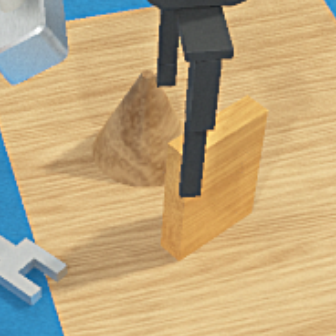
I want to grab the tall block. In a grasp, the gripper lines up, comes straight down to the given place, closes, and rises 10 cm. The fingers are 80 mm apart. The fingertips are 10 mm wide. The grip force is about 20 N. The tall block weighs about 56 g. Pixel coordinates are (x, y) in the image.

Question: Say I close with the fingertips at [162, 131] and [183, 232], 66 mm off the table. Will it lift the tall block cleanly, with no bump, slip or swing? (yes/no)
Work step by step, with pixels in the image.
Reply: Way in: clear.
The fingers overlap it by 22 mm from their tips.
They meet a corner or a slope.
That's too steep for friction to hold.
Answer: no
